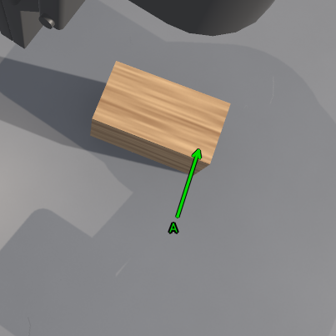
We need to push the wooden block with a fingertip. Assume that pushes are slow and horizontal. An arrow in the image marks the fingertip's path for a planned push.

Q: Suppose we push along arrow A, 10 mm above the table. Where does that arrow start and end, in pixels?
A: From (177, 216) to (198, 150)

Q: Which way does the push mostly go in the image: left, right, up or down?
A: up

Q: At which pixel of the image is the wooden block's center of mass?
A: (156, 120)

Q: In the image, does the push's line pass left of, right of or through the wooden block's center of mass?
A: Right of it

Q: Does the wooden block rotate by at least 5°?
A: Yes.
